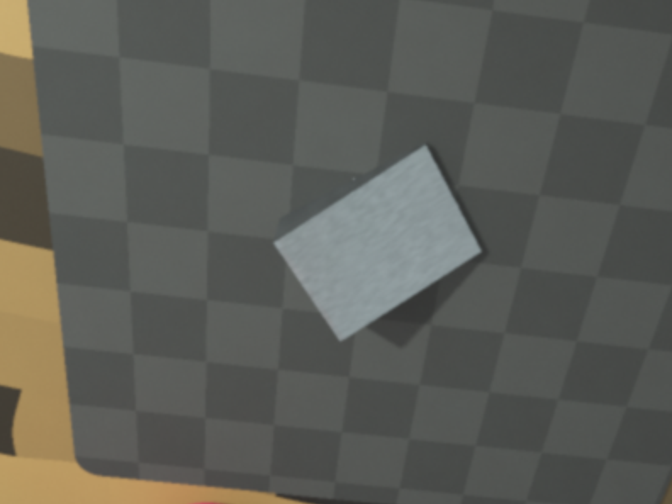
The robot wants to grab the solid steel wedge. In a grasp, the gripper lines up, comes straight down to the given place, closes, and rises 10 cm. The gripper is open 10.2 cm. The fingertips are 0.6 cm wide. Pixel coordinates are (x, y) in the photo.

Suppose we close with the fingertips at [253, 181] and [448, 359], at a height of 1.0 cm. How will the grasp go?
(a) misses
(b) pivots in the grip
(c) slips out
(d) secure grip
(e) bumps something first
d
